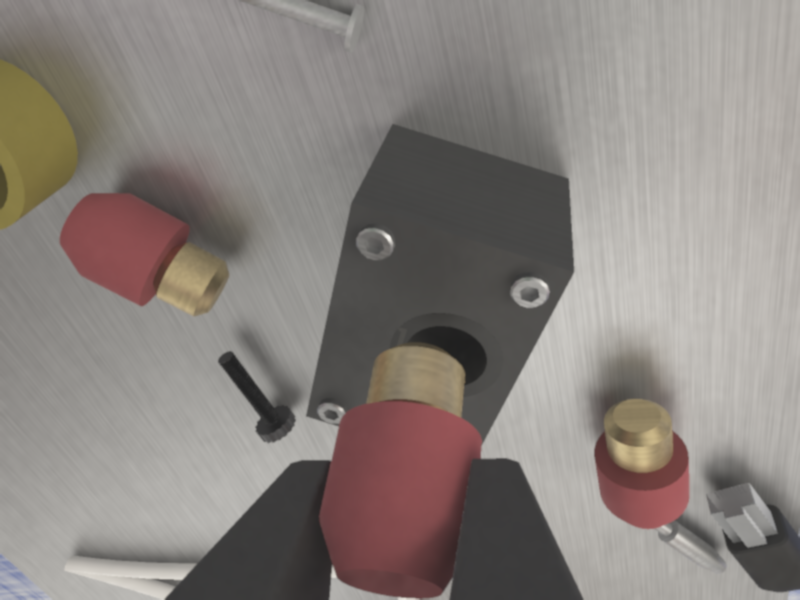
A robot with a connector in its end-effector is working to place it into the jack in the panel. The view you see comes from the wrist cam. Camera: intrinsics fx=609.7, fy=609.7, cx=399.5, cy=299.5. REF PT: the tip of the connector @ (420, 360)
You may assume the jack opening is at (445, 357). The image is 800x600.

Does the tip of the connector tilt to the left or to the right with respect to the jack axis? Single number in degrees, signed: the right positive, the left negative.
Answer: -4
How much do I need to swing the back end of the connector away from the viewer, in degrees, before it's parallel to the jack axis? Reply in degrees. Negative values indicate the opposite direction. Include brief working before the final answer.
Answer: If it were straight, the connector would be seen about 44° from end-on
It's seen about 59° from end-on
Its back end leans 59 - 44 = 15° away from the viewer, so its tip points toward the viewer
Answer: -15
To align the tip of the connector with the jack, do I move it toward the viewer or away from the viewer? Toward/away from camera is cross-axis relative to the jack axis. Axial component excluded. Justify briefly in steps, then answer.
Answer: Tip at (420, 360), jack at (445, 357)
Gap along the axis ≈ 10.0 mm
Pushed straight in, it lands at (429, 322)
Its miss has a component of 30.6 px toward the viewer
Scale that way ≈ 4.0 px/mm
Offset = 30.6 / 4.0 = 7.6 mm
Answer: away
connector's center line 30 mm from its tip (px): (395, 541)
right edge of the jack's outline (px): (486, 366)
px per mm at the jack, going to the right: 5.3
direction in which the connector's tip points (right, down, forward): [0.14, -0.79, 0.60]
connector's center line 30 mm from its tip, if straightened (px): (383, 514)
